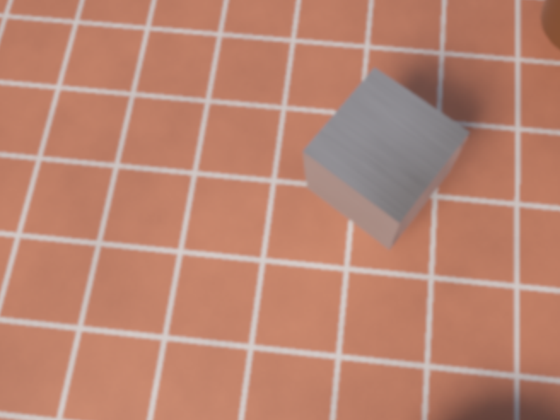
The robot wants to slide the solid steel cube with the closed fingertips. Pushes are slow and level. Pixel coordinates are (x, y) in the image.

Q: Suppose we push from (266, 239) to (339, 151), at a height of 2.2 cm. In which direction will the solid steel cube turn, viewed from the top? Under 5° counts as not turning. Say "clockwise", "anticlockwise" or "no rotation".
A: clockwise
